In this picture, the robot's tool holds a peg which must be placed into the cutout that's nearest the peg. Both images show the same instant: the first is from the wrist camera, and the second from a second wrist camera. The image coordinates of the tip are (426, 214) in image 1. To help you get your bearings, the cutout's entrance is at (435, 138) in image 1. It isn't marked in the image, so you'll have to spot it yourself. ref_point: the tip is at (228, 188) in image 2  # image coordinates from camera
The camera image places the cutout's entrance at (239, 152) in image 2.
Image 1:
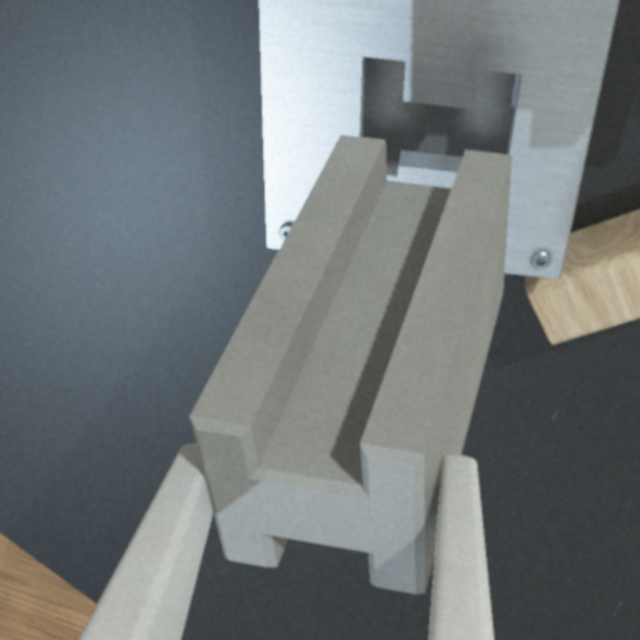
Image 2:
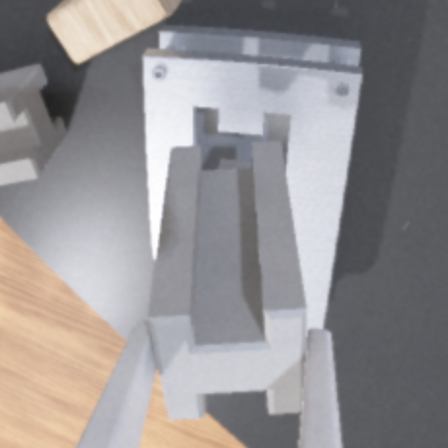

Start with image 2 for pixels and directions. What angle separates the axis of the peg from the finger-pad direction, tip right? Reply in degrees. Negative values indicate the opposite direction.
-9

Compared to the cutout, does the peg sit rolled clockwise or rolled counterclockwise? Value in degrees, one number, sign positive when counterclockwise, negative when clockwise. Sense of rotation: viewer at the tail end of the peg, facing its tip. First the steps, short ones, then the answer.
Across its tip, its midline runs from (179, 191) to (277, 186)
Matched to the cutout, that would run from (179, 188) to (277, 189)
So it's rolled about 4° counterclockwise
Final answer: 4

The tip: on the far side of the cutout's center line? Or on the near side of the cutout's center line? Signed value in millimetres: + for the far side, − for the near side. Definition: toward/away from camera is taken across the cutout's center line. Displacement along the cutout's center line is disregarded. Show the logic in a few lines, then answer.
Image 2: tip at (228, 188), cutout at (239, 152)
Image 1: tip at (426, 214), cutout at (435, 138)
Let g be the gap along the axis, d the offset away from image 2's camera, and s the offset to the right in image 2
s ≈ -0.5 mm
In image 2 it looks 11.4 mm out along the axis: 0.53 g + 0.85 d = 11.4
In image 1 it looks 14.3 mm out along the axis: 0.47 g - 0.87 d - 0.15 s = 14.3
Solving: g = 25.6 mm, d = -2.5 mm
Final answer: -2.5

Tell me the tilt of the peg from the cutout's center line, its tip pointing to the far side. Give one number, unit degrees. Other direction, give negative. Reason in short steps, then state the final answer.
Tip at (228, 188)
50 mm back along its center line: (230, 296)
If it were straight, that would be at (199, 303)
The difference has a component of 12.6 px to the near side
At about 2.94 px/mm, that's 12.6 / 2.94 = 4.3 mm
Its tail end leans asin(4.3 / 50) = 5° that way, so its tip points to the far side
Final answer: 5

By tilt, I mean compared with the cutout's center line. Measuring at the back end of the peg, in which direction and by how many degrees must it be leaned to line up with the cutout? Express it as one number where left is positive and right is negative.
+8°

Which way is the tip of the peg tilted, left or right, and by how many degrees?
Left, 8 degrees
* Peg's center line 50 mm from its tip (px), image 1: (359, 393)
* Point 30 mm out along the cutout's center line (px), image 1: (426, 215)
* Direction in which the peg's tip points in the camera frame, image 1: [0.20, -0.70, 0.69]
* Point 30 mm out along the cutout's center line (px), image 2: (226, 204)
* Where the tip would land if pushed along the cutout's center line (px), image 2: (239, 145)
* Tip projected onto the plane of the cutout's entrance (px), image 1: (434, 149)
